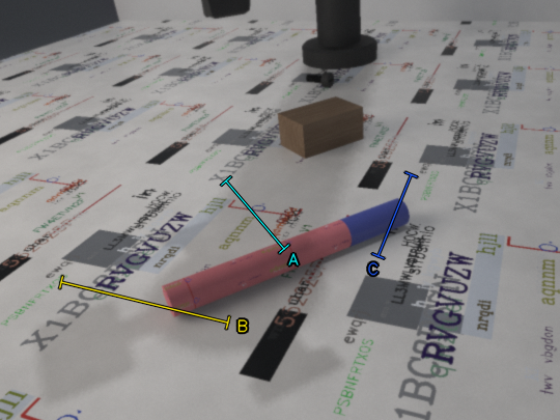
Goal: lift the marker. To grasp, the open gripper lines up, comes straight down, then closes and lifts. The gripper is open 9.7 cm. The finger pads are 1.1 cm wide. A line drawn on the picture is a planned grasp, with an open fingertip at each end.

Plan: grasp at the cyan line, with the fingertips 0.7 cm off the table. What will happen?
A finger hits the marker on the way in.
